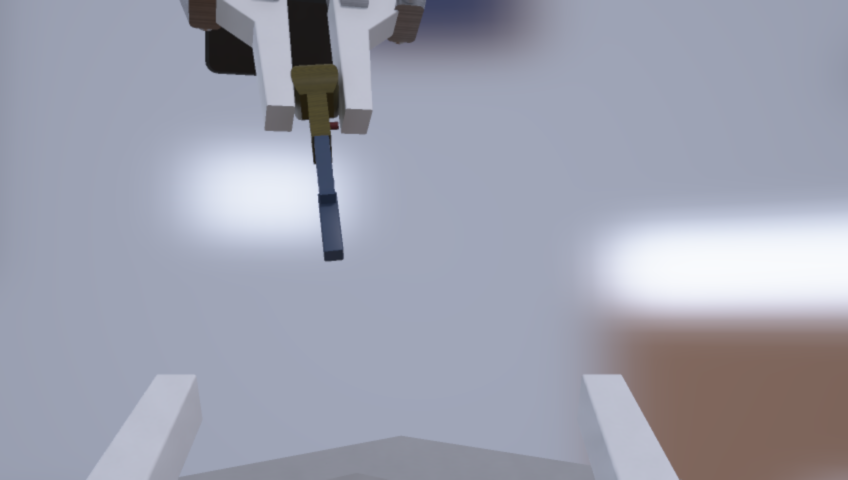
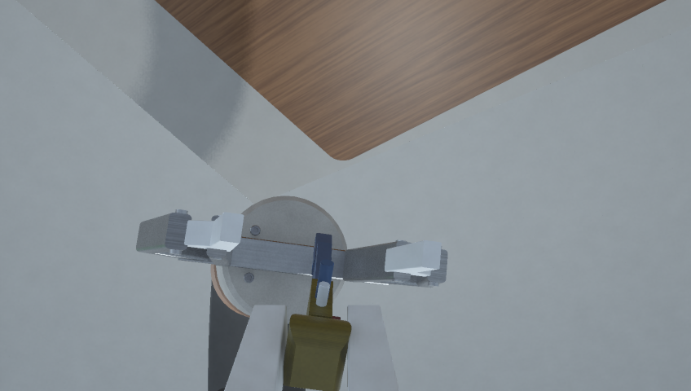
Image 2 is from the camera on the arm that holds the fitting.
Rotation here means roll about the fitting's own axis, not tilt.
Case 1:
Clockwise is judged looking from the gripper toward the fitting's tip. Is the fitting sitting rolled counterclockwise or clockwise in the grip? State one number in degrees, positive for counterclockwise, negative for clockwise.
-9
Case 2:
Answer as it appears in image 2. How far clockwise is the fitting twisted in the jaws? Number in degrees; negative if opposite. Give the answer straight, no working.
9
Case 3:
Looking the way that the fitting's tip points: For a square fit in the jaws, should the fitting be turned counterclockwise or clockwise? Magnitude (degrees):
counterclockwise, 9°
